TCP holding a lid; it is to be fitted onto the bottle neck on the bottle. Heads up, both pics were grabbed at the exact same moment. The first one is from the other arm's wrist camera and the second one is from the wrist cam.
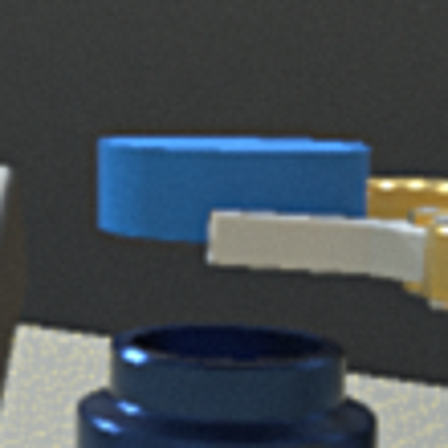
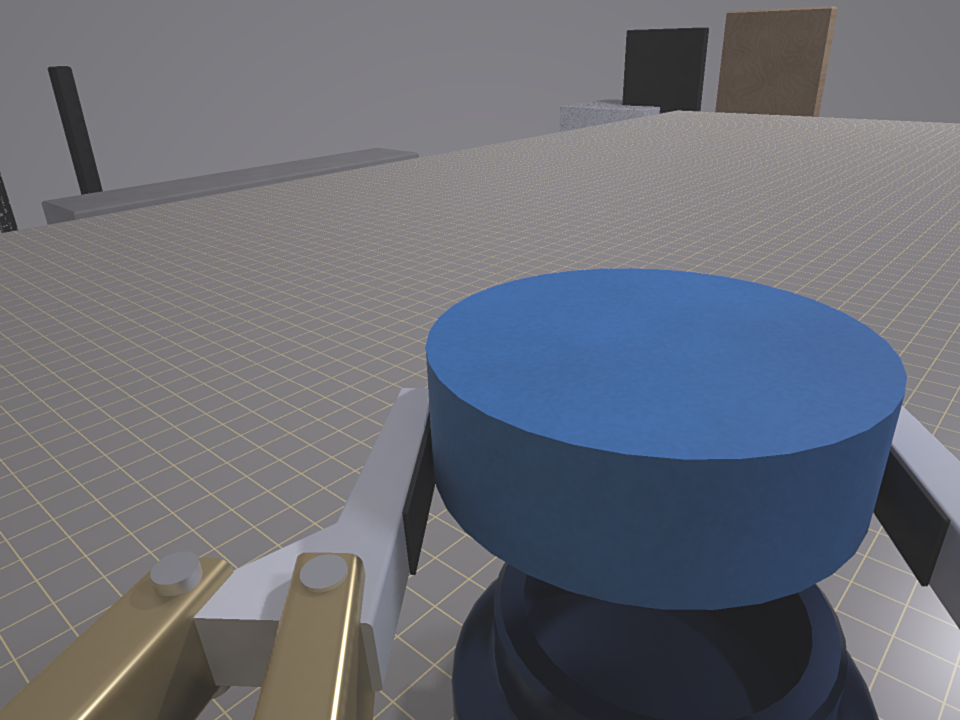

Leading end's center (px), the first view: (231, 228)
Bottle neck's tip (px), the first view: (226, 342)
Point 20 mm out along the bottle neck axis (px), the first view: (228, 253)
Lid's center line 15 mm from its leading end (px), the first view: (232, 160)
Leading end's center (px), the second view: (638, 457)
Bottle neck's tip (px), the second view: (661, 598)
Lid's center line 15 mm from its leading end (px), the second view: (647, 361)
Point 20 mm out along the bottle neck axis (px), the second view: (673, 494)
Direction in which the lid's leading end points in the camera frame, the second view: [0.02, 0.91, 0.42]
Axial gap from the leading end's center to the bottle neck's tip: 26.1 mm
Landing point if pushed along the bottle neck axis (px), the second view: (626, 596)
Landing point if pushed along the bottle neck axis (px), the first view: (229, 347)
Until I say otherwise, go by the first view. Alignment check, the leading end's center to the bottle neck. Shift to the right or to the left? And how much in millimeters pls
Left, 0.5 mm
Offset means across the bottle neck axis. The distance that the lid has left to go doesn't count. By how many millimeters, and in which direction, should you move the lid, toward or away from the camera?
5.4 mm away from the camera
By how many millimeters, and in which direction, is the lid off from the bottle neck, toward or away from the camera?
5.4 mm toward the camera
